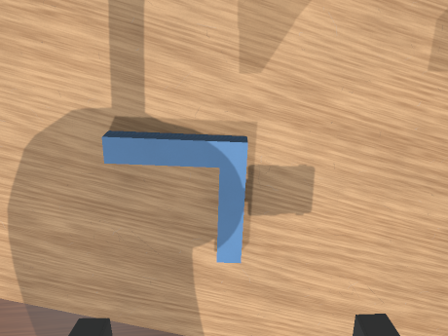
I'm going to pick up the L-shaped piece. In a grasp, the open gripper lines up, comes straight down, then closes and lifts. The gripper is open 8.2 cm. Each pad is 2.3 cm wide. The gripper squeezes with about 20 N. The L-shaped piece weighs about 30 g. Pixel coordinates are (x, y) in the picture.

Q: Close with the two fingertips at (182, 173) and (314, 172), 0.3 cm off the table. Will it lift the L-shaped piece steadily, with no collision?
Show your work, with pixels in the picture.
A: Way in: a finger hits the L-shaped piece at (179, 166).
Answer: No.
